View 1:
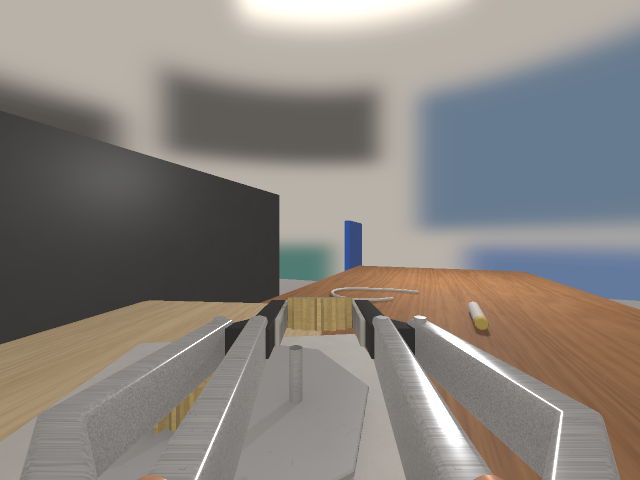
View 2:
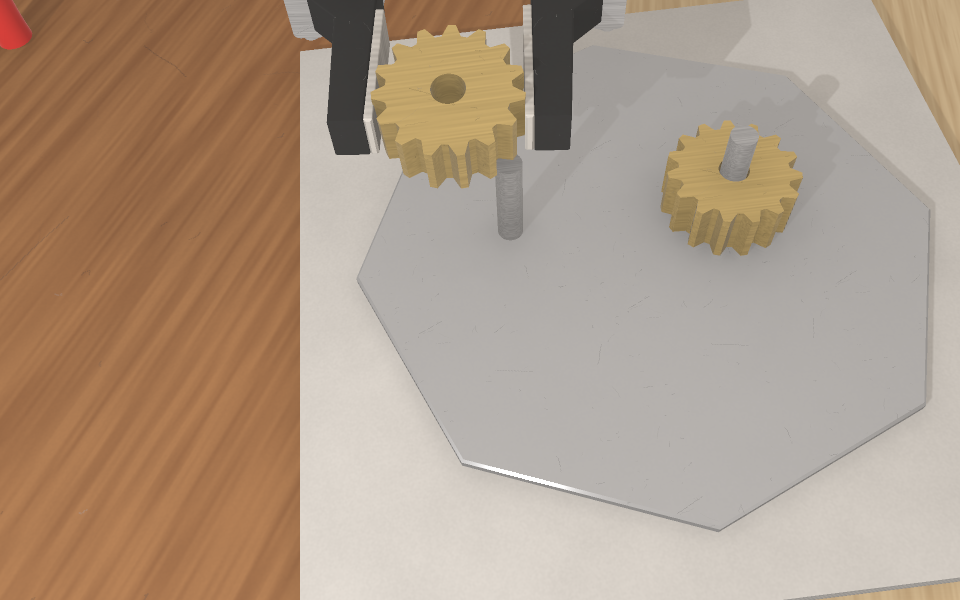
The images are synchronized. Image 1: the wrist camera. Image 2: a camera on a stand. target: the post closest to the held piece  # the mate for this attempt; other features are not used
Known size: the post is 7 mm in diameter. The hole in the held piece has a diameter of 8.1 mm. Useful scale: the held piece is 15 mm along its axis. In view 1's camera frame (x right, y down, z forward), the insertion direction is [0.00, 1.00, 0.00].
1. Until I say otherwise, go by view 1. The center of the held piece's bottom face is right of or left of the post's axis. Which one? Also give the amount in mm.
right, 13 mm
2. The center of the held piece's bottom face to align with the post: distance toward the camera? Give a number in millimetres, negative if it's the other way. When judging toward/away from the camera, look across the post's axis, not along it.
-3
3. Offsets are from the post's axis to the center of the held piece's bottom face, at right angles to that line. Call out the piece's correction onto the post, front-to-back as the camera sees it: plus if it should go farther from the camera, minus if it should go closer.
+3 mm
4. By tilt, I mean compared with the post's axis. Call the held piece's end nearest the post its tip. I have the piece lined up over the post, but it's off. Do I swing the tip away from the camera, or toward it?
Away from the camera.
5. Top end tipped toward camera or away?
away
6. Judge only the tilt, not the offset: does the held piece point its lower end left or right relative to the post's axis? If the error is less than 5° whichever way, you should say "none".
none
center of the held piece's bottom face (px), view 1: [320, 326]
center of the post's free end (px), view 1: [295, 347]
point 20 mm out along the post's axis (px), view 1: [295, 310]
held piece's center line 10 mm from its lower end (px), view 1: [320, 306]
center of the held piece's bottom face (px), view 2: [453, 124]
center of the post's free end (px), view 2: [508, 163]
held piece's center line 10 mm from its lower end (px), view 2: [449, 101]
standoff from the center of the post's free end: 12 mm
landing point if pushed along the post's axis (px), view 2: [456, 157]
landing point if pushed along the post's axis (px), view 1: [320, 349]
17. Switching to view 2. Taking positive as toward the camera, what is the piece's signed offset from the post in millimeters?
-3 mm
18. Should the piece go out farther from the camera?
No
